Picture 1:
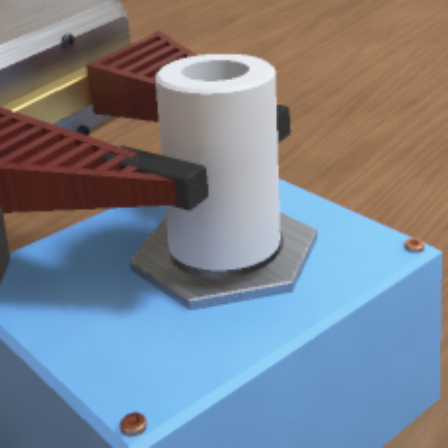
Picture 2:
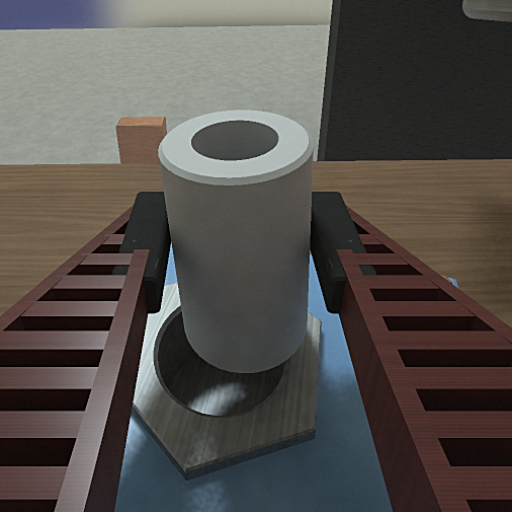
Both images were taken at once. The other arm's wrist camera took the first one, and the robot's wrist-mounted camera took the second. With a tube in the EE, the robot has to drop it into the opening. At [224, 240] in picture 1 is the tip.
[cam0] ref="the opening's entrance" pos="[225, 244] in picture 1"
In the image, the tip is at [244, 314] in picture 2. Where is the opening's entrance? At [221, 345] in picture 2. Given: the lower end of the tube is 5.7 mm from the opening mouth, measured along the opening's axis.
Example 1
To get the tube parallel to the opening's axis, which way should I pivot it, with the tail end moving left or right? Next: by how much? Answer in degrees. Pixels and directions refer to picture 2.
3° right
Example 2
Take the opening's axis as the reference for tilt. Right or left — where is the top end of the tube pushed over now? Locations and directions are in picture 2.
It is pushed over to the left.
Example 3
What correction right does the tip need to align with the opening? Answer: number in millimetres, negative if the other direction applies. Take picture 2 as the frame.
-6
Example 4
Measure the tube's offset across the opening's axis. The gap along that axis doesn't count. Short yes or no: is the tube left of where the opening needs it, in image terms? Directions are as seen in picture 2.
No
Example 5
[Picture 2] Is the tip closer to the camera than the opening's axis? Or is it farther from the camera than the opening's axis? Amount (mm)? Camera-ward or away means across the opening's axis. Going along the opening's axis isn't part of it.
5 mm farther
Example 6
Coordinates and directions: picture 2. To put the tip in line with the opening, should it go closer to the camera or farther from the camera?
closer
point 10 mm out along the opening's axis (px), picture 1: [222, 213]
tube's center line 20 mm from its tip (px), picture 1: [220, 174]
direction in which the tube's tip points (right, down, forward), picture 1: [0.03, 0.95, 0.32]
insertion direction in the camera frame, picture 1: [0.06, 0.93, 0.36]
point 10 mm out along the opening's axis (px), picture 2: [221, 317]
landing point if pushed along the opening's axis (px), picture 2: [244, 330]
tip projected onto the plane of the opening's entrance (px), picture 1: [225, 258]
